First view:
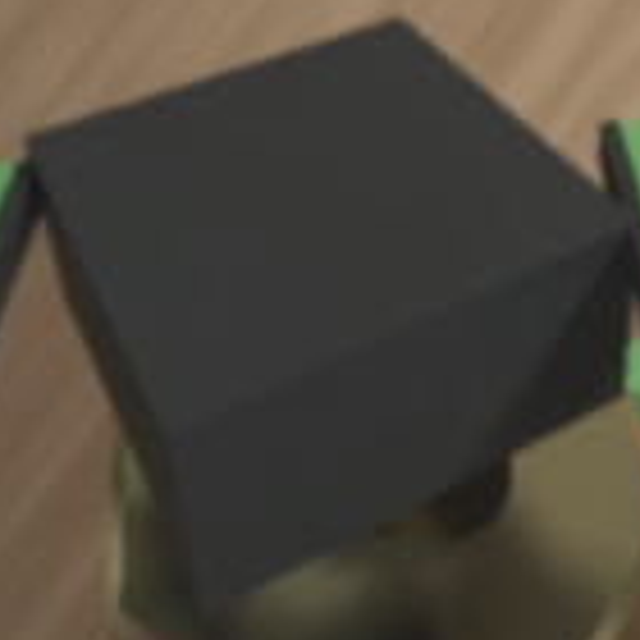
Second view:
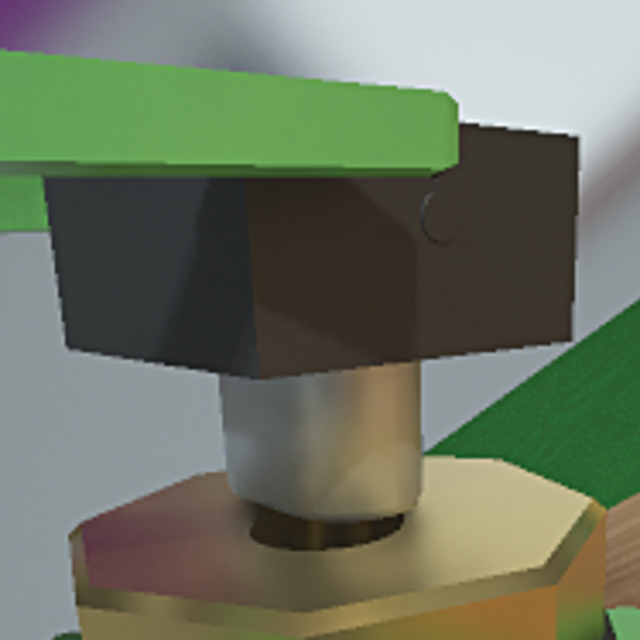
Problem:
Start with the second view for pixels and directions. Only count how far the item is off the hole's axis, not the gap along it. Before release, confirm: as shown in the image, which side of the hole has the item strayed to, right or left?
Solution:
Left
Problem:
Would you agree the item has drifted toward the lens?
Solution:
No
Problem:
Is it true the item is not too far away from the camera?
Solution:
No
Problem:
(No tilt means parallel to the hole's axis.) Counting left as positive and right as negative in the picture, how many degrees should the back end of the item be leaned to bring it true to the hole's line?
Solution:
2°
